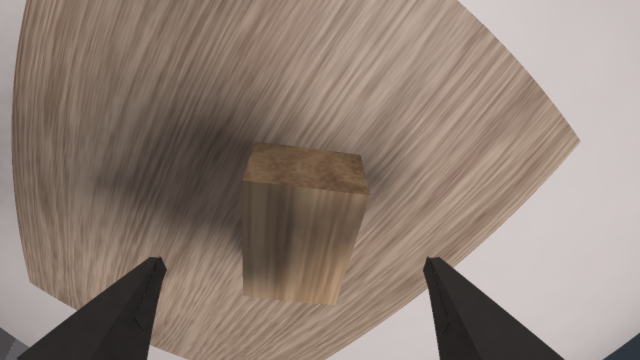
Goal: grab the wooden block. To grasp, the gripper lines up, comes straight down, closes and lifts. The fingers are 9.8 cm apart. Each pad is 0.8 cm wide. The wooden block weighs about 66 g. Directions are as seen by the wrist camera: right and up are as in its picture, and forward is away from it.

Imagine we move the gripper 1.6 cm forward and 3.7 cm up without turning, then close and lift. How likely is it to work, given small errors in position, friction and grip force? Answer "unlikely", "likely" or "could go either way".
could go either way
